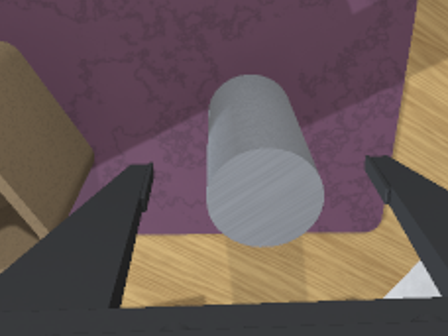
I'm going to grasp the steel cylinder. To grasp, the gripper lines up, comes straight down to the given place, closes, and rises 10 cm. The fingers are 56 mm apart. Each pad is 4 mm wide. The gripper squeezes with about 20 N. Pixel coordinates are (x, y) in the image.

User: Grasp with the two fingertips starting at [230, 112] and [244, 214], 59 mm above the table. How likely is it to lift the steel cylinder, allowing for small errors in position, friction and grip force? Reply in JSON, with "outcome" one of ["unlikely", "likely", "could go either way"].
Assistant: {"outcome": "could go either way"}
